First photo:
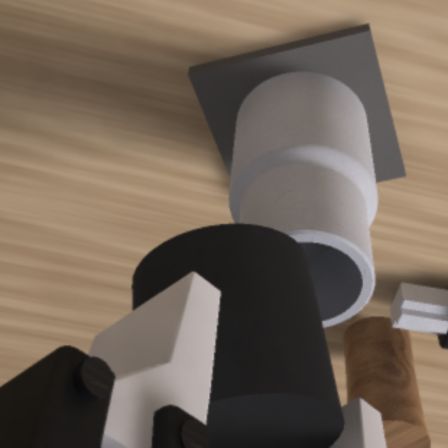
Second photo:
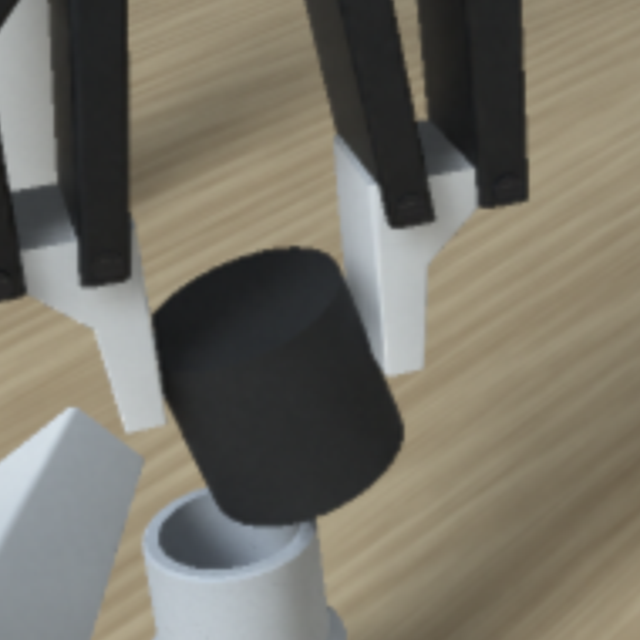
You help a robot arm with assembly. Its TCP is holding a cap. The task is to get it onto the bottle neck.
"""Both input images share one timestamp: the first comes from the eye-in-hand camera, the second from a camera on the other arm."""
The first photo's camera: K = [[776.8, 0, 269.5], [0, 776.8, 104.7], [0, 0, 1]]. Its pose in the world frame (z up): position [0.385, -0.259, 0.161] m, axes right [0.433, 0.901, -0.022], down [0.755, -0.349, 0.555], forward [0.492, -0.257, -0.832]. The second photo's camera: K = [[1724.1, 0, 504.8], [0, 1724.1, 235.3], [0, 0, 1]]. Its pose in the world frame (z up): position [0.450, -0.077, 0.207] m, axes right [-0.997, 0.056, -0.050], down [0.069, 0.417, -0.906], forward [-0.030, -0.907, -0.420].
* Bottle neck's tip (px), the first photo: (304,284)
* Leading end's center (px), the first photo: (221,276)
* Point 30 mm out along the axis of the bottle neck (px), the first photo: (307,424)
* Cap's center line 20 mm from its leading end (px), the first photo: (234,379)
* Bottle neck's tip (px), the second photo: (229,527)
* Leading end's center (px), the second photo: (309,459)
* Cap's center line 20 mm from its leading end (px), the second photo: (264,360)
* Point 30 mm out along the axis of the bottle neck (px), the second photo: (206,358)
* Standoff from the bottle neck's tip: 4 mm
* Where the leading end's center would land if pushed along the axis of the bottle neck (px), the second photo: (311,481)
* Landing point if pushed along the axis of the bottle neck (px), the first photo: (223,259)
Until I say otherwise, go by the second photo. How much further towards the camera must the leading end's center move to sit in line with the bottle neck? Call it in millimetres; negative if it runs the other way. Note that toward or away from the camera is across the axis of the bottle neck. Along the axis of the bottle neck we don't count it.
10
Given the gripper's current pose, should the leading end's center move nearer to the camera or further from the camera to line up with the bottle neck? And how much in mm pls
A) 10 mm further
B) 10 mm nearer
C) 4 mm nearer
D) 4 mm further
B
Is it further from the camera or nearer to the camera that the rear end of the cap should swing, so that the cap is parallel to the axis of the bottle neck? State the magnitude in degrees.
2.4° further
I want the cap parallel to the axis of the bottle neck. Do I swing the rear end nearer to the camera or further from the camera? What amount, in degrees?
2.4° further
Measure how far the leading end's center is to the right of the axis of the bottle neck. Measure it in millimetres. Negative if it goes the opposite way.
14
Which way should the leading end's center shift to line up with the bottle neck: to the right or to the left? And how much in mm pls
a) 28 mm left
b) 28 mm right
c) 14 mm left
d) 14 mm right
c
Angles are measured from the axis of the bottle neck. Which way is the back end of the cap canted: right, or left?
It's canted left.
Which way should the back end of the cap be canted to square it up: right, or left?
It should be canted right.
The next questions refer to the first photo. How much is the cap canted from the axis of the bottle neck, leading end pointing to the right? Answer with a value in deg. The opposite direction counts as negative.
-10.4
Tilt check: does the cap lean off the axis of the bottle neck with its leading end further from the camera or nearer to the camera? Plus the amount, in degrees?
10.9° nearer
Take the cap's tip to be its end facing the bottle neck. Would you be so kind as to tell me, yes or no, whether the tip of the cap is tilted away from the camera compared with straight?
No
